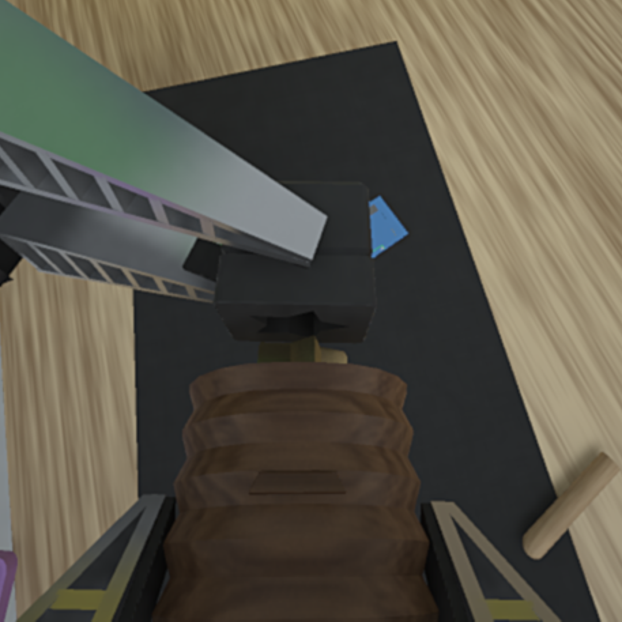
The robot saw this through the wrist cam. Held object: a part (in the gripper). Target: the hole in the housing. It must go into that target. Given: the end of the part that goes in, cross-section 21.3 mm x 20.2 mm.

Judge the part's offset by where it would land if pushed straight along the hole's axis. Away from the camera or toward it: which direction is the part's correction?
Toward the camera.

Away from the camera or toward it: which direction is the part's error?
Away from the camera.

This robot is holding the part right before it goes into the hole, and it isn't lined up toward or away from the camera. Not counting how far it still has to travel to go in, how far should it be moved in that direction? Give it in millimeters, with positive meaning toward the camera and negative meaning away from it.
+10.0 mm

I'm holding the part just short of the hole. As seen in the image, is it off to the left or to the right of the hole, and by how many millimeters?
To the right, 0.8 mm

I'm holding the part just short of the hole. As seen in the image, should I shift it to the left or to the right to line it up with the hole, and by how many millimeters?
To the left, 0.8 mm

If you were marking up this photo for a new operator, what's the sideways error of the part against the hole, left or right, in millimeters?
Right, 0.8 mm

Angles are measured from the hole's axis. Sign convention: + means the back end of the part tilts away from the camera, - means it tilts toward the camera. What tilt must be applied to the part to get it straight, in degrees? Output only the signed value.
+7

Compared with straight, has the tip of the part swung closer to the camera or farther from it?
farther

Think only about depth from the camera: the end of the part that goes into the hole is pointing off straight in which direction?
Away from the camera
